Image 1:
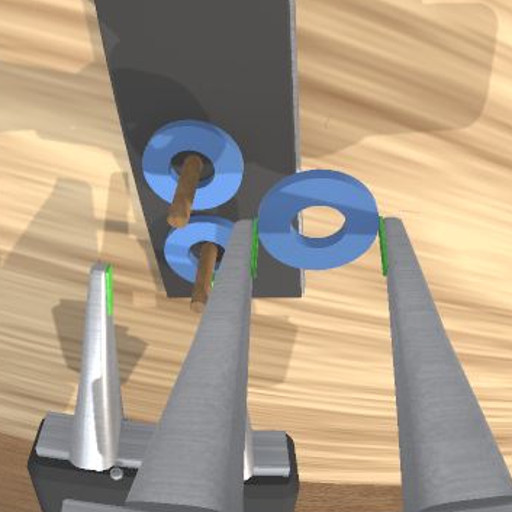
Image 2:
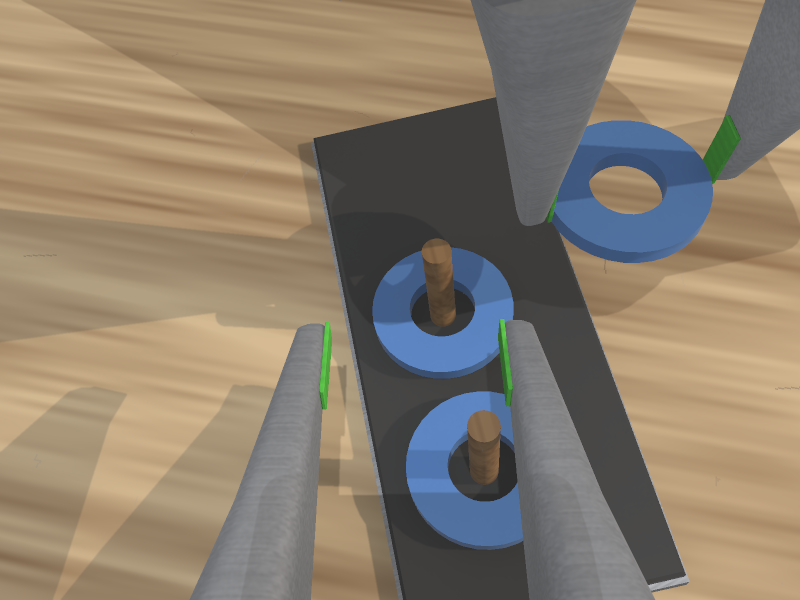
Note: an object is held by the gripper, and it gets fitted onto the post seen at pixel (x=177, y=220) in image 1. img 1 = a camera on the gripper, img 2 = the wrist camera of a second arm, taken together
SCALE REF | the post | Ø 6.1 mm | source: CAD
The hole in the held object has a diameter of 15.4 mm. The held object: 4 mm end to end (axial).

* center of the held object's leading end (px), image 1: [317, 217]
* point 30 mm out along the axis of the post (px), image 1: [157, 299]
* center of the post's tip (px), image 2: [436, 251]
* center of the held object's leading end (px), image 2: [623, 195]
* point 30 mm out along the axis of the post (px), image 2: [426, 159]
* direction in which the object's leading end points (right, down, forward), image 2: [0.06, 0.48, 0.87]
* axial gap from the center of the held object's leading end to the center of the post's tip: 2 mm
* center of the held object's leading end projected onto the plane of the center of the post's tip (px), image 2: [622, 200]
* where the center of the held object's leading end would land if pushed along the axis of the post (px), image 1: [317, 213]
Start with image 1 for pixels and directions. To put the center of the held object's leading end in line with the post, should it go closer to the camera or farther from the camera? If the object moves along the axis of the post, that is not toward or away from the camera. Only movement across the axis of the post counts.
farther
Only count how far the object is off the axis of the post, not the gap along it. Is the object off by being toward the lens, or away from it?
Toward the lens, 10 mm.
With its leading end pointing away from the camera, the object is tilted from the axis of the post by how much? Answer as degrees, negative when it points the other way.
0
